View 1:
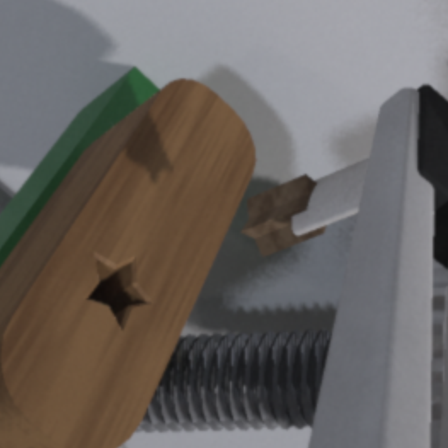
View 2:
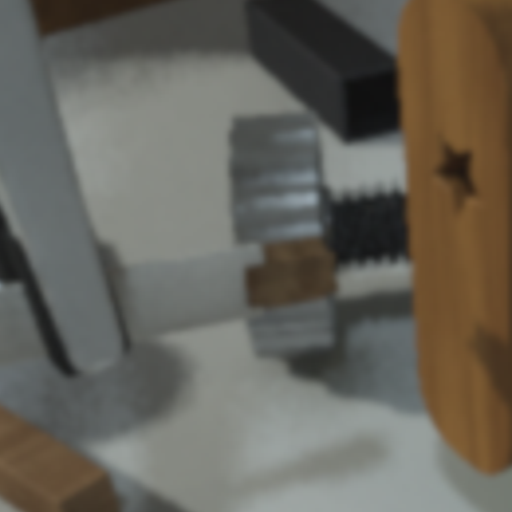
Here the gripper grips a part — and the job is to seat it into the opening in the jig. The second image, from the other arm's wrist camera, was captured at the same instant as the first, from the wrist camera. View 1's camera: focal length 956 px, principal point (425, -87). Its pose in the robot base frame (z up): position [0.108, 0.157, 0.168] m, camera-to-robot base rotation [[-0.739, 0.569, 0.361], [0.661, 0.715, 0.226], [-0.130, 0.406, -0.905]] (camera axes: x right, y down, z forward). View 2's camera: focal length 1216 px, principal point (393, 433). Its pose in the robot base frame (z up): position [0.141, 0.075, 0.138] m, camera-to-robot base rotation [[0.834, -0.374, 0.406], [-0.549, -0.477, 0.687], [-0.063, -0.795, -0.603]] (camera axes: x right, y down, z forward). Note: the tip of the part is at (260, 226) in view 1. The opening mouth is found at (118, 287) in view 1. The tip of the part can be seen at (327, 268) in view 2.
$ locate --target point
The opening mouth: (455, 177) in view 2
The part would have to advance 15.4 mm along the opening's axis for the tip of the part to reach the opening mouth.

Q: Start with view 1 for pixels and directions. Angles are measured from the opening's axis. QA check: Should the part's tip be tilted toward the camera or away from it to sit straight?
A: The tip should be tilted 4° toward the camera.

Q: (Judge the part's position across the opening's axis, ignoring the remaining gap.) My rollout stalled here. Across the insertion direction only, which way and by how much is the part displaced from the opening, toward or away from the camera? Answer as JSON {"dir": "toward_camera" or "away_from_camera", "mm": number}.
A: {"dir": "away_from_camera", "mm": 16}

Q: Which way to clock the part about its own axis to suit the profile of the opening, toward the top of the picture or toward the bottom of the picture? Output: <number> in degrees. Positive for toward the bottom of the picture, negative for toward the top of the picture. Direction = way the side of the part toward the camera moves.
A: 0

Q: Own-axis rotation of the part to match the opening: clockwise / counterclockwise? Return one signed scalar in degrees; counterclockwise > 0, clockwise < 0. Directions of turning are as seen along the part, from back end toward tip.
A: 0

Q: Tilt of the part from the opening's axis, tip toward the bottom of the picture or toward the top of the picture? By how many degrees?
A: 9° up

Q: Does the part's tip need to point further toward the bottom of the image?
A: Yes
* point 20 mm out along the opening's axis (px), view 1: (205, 228)
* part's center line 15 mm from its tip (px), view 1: (329, 198)
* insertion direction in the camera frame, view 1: [-0.74, 0.57, 0.36]
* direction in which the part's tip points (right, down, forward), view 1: [-0.79, 0.43, 0.44]
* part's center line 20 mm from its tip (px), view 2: (191, 292)
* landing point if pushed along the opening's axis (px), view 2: (417, 234)
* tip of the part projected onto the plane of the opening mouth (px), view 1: (197, 268)

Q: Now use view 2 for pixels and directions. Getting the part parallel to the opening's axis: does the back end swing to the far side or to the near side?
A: near side

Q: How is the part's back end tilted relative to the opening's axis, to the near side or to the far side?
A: far side
